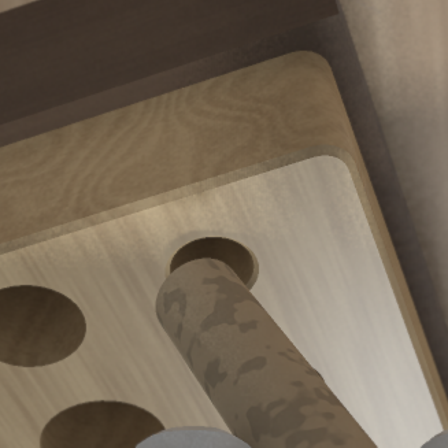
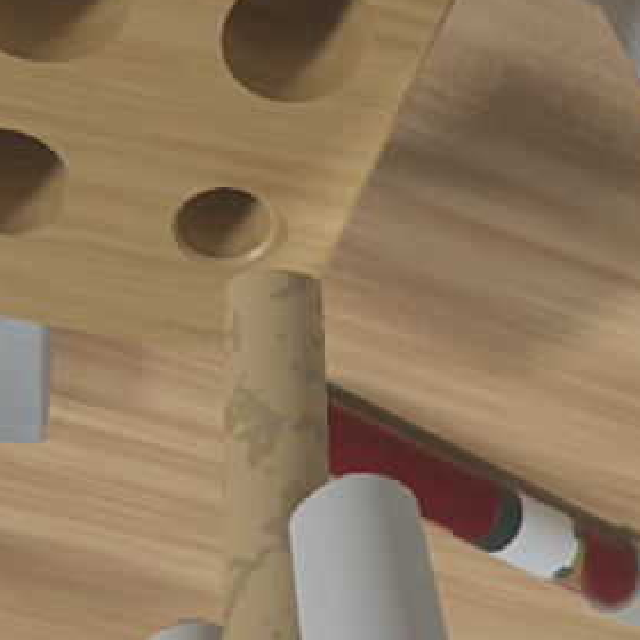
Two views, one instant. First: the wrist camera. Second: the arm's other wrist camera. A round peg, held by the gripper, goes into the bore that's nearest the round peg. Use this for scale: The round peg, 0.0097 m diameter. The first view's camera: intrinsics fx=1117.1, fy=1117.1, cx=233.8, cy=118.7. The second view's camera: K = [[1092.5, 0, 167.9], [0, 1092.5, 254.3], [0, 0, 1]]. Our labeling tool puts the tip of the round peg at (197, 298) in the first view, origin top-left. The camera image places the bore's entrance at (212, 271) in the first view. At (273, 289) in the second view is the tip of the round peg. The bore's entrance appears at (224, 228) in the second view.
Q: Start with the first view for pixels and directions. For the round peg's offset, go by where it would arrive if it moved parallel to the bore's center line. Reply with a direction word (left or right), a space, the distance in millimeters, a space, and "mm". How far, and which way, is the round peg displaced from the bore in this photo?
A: left 2 mm
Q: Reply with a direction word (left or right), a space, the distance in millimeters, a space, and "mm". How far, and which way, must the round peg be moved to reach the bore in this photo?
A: right 2 mm
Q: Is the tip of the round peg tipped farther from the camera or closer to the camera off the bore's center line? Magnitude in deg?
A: Farther, 11°
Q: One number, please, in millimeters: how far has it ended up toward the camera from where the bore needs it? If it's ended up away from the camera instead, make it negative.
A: +4 mm
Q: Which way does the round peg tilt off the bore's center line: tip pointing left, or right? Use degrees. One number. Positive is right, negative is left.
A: -20
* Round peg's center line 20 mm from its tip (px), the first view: (276, 406)
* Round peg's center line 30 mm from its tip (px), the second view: (277, 604)
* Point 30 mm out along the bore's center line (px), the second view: (236, 461)
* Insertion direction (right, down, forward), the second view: [0.00, -0.67, 0.74]
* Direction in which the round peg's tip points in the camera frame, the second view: [0.03, -0.90, 0.42]
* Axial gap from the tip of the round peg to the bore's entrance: 8 mm
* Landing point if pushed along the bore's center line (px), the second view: (268, 232)
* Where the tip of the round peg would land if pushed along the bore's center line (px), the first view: (194, 245)
